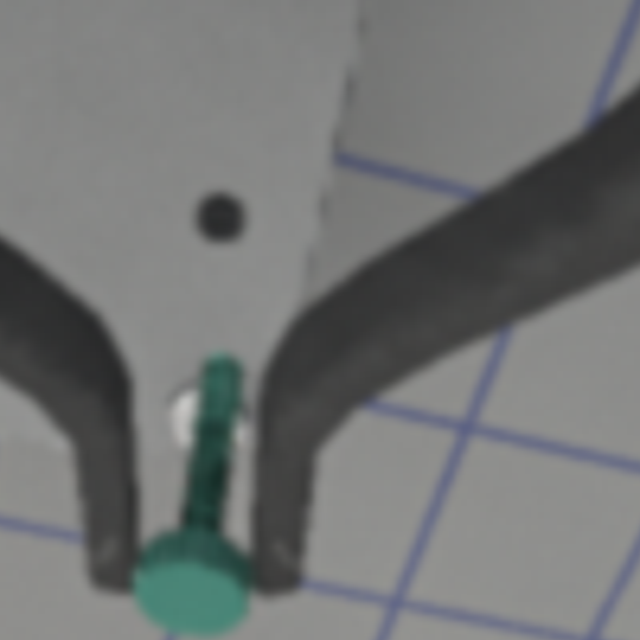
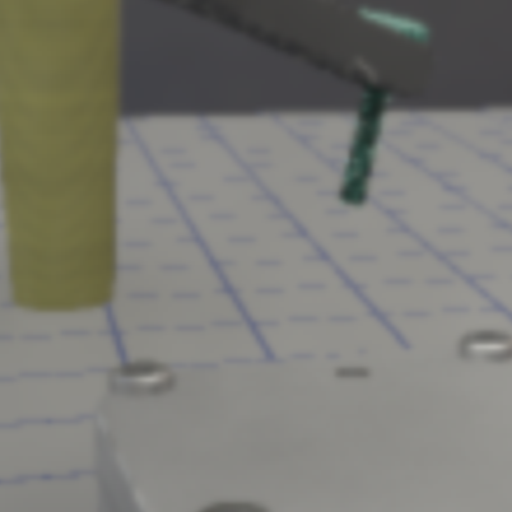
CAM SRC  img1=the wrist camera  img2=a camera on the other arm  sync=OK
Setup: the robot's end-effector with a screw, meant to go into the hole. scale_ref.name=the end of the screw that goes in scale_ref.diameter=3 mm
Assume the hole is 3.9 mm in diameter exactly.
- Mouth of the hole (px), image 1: (220, 219)
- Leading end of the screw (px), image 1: (223, 369)
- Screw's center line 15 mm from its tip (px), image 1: (198, 548)
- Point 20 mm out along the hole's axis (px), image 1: (222, 387)
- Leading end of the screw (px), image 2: (351, 202)
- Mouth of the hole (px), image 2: (352, 372)
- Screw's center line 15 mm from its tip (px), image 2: (383, 61)
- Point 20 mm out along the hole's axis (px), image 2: (353, 185)
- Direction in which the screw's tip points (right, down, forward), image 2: [-0.24, 0.95, 0.19]
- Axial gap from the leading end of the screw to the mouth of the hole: 18 mm
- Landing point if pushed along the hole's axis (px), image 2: (351, 372)
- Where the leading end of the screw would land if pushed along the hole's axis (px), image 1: (221, 216)
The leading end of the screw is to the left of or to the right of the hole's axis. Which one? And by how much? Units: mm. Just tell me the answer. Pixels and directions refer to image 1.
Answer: 0 mm
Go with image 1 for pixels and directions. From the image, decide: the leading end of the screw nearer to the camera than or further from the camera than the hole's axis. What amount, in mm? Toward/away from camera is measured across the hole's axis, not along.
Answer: 0 mm
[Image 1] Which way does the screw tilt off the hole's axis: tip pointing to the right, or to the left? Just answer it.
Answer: Right
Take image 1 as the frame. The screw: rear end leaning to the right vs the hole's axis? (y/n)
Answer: No
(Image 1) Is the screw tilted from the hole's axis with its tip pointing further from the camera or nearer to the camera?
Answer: Nearer
